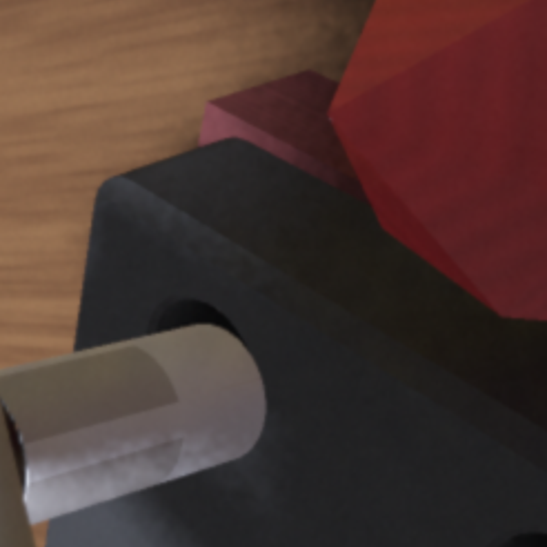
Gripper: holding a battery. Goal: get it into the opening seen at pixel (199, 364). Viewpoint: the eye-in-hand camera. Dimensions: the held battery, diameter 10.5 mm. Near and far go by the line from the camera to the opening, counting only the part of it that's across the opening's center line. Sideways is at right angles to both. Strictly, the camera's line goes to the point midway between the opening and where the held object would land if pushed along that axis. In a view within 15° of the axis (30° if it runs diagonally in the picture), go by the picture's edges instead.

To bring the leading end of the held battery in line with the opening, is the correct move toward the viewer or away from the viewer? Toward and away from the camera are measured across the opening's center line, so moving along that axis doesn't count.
away
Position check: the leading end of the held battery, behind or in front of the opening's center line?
in front
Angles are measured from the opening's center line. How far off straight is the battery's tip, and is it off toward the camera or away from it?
5.5°, away from the camera
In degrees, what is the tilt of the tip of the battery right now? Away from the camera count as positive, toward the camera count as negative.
+5.5°
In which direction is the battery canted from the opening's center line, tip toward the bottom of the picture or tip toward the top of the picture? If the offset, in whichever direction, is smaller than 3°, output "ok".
down
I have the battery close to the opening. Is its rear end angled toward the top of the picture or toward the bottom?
Top
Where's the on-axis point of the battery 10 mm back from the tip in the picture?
(122, 416)
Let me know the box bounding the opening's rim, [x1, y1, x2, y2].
[151, 301, 250, 428]
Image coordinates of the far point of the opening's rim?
(161, 383)
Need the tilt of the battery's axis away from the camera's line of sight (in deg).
43.6
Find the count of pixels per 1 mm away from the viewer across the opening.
7.4
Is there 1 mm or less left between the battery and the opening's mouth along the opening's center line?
no
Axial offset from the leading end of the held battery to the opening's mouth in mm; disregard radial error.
10.8 mm
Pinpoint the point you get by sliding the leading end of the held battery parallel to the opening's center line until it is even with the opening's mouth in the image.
(304, 347)
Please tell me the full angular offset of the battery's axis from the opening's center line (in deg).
9.3
